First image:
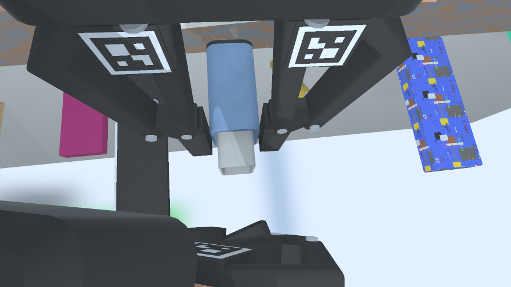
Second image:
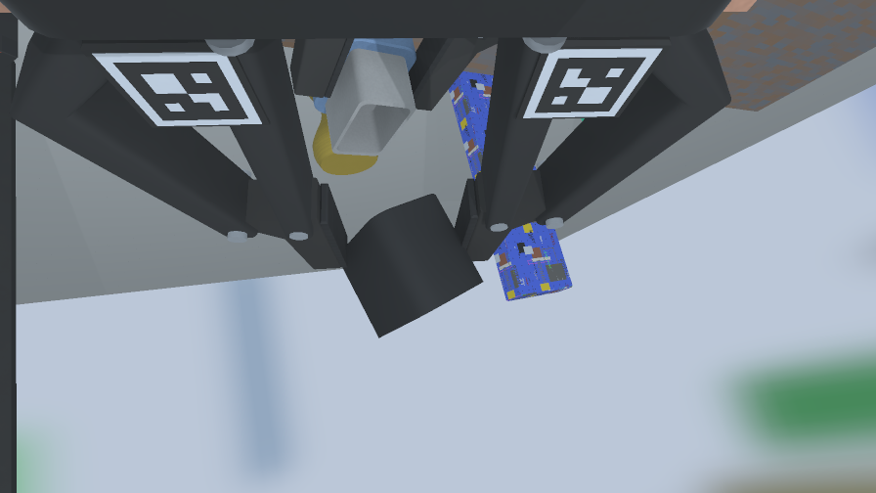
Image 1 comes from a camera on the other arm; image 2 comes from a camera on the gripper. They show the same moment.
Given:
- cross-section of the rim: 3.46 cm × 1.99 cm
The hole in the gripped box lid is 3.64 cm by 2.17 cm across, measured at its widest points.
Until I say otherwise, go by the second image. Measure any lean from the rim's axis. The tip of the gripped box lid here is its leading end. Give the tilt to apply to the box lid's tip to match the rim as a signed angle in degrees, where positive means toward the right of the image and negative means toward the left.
+17°
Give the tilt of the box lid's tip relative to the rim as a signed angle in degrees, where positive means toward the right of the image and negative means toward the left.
-17°
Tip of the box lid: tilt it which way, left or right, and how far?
17° to the right
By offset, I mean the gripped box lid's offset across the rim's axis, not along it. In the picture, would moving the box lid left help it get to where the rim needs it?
No
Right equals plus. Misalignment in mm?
-2 mm
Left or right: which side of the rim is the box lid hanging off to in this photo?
left
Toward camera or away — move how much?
5 mm toward the camera.
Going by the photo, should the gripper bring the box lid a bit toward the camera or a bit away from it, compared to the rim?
A bit toward the camera, 5 mm.
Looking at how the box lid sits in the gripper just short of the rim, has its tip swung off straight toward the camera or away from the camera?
Its tip has swung 7° toward the camera.
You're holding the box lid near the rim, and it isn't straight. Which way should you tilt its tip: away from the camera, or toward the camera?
away
